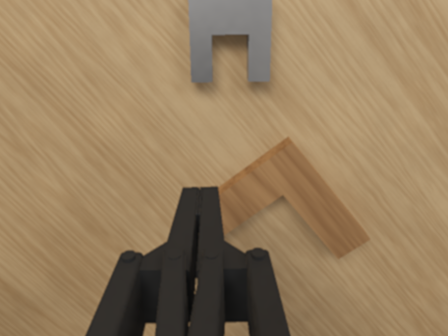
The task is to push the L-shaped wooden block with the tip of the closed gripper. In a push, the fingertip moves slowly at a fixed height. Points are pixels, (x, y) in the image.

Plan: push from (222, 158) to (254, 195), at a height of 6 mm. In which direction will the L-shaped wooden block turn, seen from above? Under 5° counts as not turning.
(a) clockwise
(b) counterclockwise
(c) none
b
